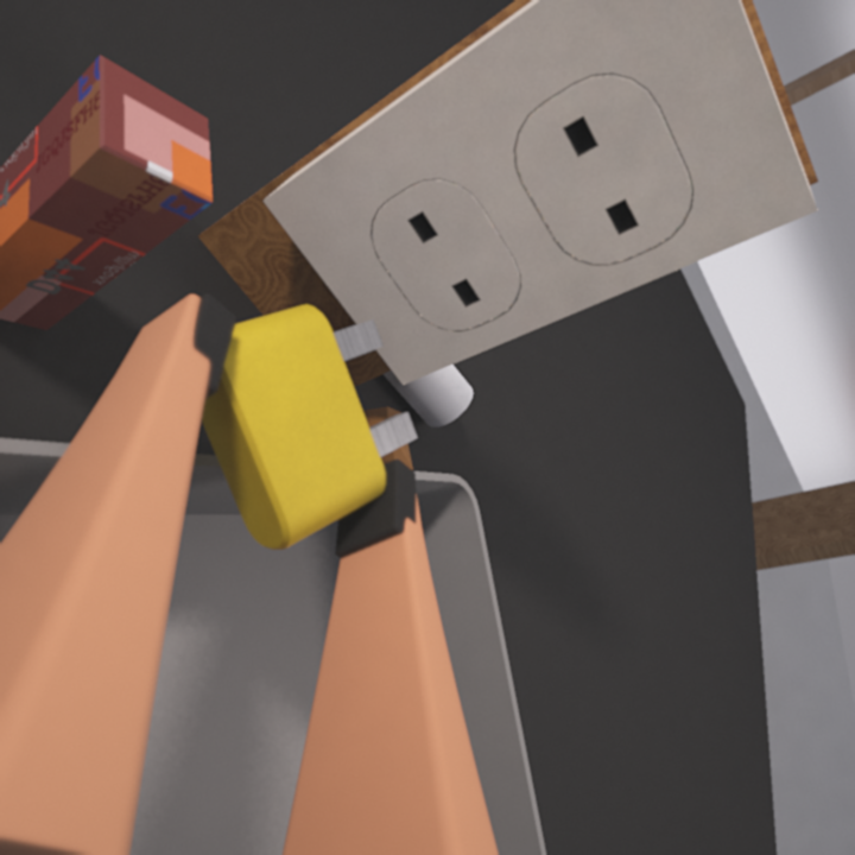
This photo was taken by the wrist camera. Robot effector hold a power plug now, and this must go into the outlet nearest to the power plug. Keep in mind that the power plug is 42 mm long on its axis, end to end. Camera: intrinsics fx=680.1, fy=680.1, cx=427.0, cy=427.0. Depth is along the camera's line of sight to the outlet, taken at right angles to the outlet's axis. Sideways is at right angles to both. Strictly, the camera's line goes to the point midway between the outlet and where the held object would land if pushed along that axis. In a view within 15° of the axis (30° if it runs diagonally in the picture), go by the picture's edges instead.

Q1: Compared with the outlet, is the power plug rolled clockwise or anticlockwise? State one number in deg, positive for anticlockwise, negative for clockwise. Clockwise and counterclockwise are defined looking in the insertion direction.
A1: -1
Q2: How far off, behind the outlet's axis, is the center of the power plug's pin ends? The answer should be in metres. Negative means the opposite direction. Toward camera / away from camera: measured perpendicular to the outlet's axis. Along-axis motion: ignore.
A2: 0.0034
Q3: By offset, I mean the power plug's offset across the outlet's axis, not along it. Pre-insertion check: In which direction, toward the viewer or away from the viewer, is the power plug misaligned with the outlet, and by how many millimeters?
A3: Away from the viewer, 3.4 mm
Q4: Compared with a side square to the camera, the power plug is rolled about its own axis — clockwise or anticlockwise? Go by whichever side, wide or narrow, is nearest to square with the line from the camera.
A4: clockwise
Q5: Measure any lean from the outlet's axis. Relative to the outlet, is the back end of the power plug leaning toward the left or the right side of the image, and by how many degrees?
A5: Toward the left side, 28 degrees
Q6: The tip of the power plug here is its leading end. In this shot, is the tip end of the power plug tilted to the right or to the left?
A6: It's tilted to the right.
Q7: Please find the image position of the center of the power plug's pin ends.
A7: (391, 380)
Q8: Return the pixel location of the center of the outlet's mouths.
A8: (445, 261)
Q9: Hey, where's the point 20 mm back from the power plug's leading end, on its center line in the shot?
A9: (323, 409)
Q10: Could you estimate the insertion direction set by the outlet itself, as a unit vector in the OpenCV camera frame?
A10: [0.28, -0.63, 0.72]
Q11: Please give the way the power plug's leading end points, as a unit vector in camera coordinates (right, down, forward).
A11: [0.68, -0.35, 0.65]
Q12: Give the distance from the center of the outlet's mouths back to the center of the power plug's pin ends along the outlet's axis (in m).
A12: 0.0506
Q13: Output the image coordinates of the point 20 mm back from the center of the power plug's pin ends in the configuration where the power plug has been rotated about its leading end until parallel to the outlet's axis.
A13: (360, 436)
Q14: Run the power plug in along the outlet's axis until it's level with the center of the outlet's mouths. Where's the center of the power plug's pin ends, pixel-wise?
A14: (449, 276)
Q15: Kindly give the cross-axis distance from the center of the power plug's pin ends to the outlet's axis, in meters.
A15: 0.0046
